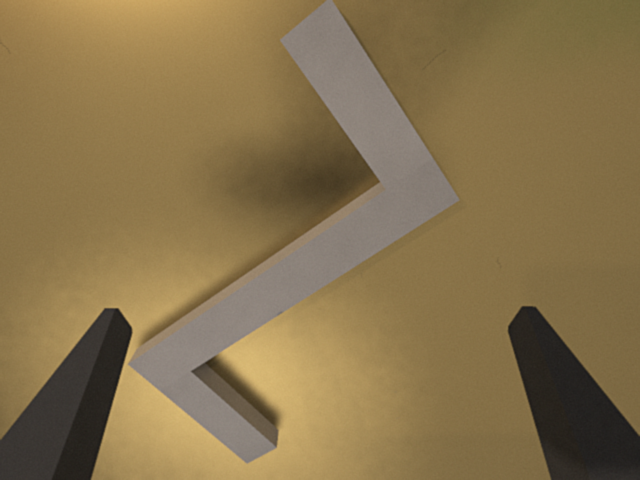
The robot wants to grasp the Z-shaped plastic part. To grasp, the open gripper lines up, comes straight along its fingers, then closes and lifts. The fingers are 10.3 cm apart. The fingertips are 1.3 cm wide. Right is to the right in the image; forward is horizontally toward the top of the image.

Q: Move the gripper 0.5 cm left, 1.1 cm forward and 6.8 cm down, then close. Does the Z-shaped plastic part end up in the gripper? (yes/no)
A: no

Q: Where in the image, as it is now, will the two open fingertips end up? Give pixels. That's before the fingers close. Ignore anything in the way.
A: [178, 193] and [438, 192]
